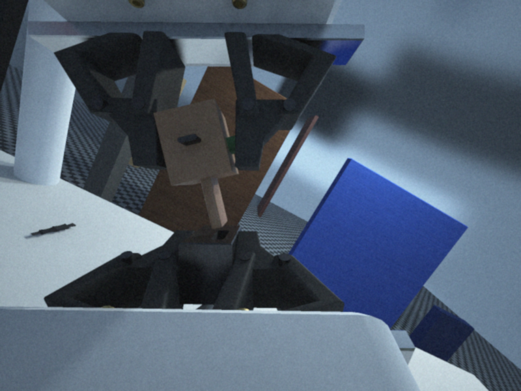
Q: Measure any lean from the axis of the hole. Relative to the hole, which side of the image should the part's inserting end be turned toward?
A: Left
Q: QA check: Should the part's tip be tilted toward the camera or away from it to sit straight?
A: The tip should be tilted 2° away from the camera.
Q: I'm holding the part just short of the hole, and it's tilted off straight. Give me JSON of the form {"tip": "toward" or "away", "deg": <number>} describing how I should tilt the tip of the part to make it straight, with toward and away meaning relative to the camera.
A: {"tip": "away", "deg": 2}
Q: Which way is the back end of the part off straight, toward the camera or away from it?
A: Away from the camera, by 2°.
